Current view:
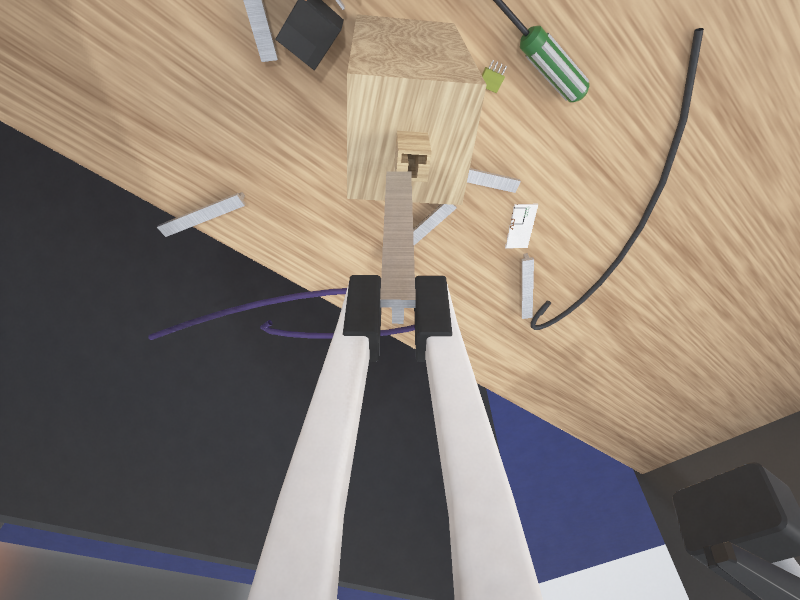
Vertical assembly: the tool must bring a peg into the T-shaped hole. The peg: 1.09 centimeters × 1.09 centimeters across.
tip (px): (398, 182)
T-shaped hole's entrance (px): (413, 166)
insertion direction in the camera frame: [-0.04, -0.68, 0.73]
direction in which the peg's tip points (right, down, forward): [0.00, -0.69, 0.72]
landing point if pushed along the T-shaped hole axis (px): (397, 167)
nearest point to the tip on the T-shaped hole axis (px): (415, 181)

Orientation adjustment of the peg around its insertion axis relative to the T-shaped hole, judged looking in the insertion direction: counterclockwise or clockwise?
clockwise

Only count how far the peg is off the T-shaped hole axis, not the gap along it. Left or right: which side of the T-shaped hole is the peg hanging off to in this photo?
left

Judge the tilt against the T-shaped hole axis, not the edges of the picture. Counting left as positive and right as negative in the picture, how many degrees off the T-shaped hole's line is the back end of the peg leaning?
2°

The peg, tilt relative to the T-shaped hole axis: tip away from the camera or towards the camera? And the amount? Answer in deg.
towards, 1°
